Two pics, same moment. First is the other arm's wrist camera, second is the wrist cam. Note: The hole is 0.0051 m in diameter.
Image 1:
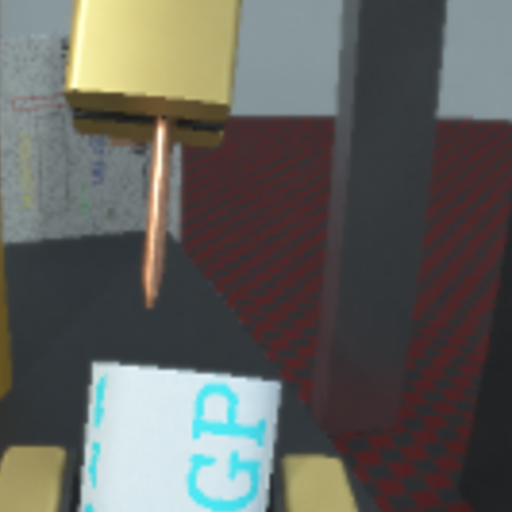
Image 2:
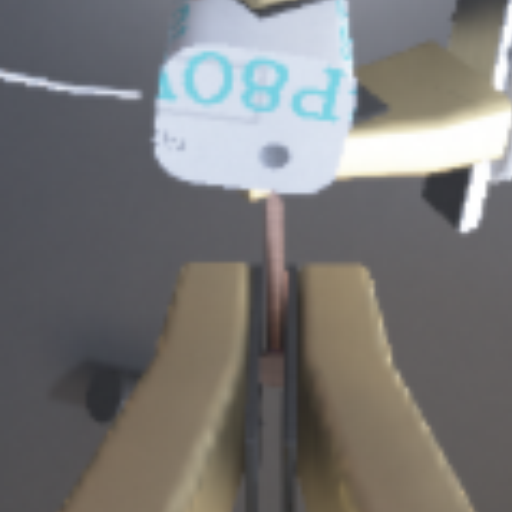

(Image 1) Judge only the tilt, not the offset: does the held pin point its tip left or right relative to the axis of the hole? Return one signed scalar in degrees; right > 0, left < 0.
1
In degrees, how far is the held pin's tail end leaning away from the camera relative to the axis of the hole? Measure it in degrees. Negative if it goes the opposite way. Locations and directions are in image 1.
-1
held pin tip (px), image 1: [149, 307]
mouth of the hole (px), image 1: [147, 368]
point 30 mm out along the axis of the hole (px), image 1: [167, 163]
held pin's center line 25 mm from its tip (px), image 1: [163, 138]
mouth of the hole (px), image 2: [274, 156]
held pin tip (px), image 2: [274, 190]
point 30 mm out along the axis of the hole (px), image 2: [272, 276]
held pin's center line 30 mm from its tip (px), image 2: [275, 324]
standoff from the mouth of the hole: 9 mm
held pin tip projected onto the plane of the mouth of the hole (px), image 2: [274, 159]
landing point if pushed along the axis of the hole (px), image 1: [143, 367]
